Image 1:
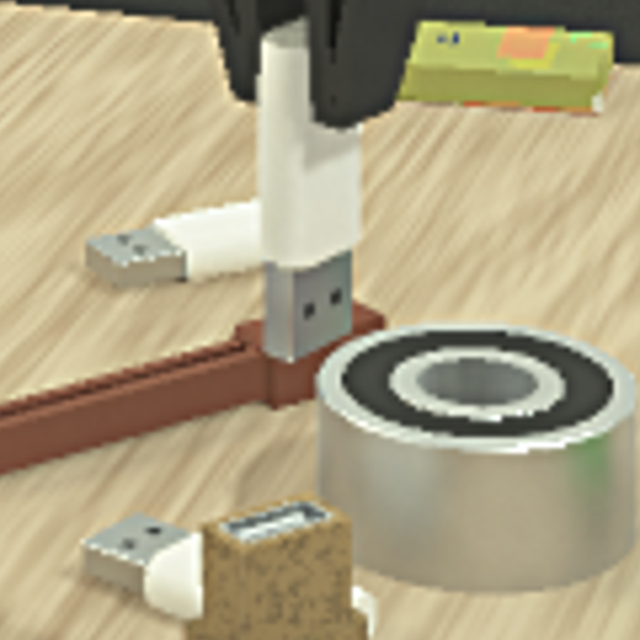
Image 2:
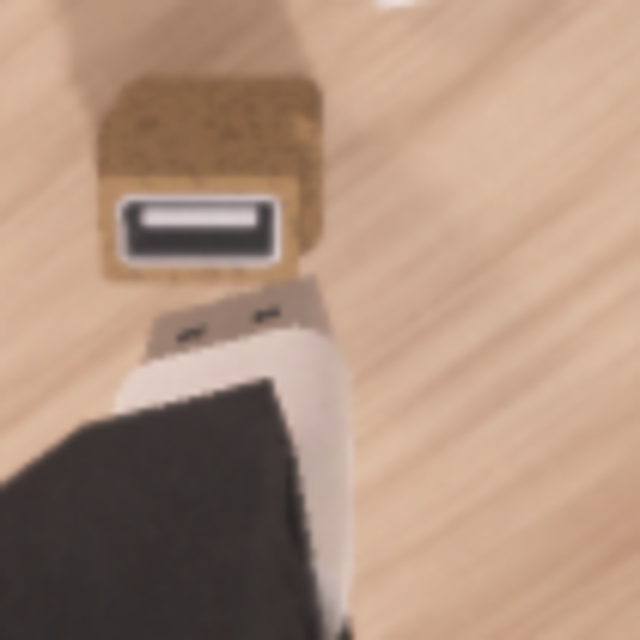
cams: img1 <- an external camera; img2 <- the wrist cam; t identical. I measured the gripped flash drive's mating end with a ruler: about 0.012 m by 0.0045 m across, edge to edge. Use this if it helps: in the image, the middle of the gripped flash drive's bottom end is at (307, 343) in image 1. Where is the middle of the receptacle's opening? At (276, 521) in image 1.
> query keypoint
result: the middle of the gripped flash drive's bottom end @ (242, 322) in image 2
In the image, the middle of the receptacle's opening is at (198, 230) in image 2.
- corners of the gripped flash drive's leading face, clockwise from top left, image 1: (262, 353), (322, 323), (351, 333), (291, 363)
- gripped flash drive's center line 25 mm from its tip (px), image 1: (310, 147)
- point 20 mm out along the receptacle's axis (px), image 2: (177, 314)
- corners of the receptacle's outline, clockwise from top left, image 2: (122, 201), (273, 201), (274, 258), (124, 259)
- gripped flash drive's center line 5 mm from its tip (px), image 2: (239, 350)
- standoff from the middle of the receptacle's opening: 21.6 mm
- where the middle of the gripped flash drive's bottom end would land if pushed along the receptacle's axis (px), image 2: (256, 230)
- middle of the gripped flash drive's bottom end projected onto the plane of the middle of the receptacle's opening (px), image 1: (308, 511)
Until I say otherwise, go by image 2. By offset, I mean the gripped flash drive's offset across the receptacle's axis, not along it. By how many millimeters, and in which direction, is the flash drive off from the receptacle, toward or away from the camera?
1.0 mm toward the camera
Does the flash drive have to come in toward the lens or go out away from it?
out
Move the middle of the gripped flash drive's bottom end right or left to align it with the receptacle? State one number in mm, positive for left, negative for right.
+4.7
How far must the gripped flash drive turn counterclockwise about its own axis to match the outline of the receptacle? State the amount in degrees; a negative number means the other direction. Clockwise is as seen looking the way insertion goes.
-16
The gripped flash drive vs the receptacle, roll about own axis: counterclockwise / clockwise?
counterclockwise
